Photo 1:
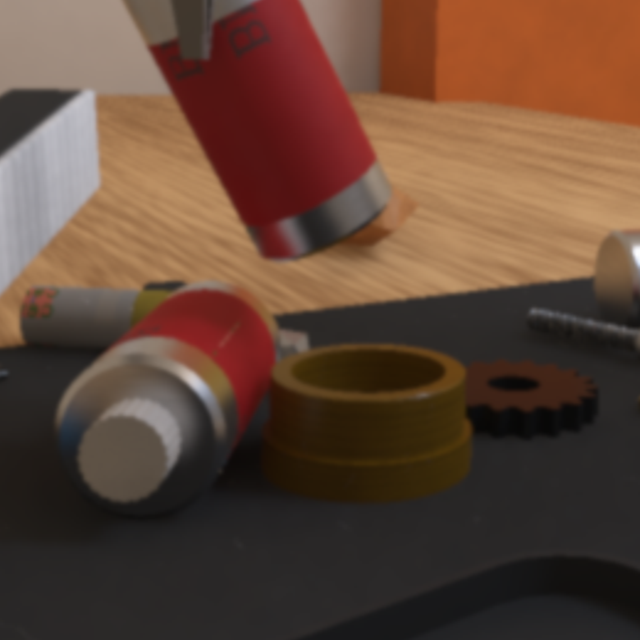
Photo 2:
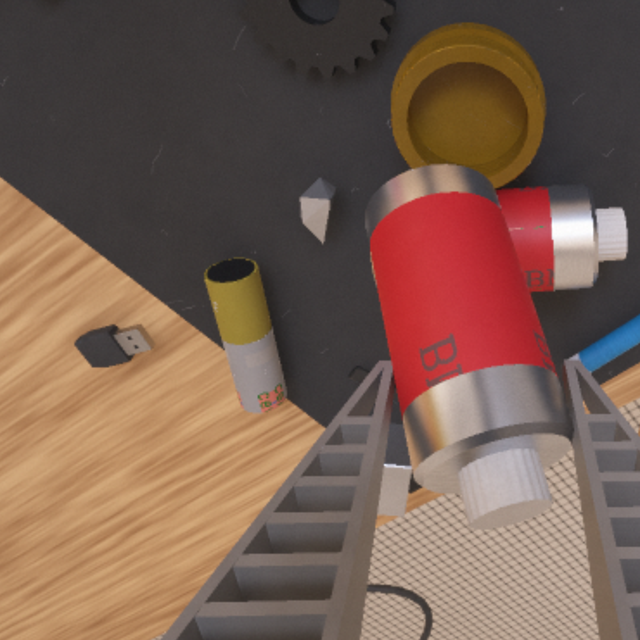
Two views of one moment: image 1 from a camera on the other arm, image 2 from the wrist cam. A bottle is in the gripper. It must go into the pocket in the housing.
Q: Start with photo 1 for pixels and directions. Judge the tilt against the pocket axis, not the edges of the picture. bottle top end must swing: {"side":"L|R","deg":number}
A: {"side":"R","deg":27}
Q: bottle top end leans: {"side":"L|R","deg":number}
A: {"side":"L","deg":27}
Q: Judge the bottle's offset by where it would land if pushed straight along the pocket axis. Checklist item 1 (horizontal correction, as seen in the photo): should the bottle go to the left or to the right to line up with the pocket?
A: Right
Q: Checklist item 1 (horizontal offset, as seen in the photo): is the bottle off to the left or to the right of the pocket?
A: Left
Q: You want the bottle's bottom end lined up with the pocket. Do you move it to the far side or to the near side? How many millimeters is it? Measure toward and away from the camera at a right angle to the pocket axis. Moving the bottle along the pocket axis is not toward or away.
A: Near side, 13 mm
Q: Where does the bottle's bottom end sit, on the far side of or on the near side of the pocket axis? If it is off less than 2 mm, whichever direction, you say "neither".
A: Far side
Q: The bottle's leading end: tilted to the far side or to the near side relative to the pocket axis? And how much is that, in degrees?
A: Far side, 10°
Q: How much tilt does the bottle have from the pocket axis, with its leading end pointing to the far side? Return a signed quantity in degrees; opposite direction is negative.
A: 10
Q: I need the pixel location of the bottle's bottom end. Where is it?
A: (328,225)
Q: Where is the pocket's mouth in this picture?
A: (368,369)
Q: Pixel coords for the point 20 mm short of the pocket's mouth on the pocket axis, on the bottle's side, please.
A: (370,296)
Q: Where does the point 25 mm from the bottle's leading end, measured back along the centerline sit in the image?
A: (288,146)
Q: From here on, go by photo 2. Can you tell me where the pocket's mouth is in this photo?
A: (468,124)
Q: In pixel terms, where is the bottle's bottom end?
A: (430,206)
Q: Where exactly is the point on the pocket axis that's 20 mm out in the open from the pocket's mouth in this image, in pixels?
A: (467,144)
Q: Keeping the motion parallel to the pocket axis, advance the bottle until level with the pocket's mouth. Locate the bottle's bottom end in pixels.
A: (437,162)
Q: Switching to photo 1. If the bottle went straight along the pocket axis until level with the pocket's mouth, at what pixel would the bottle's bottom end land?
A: (326,355)
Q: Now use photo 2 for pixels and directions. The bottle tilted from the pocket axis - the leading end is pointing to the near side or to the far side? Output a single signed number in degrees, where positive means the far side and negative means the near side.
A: -23
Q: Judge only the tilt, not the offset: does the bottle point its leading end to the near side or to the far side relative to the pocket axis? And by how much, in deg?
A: Near side, 23°
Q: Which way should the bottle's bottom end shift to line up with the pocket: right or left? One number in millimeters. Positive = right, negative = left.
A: 9
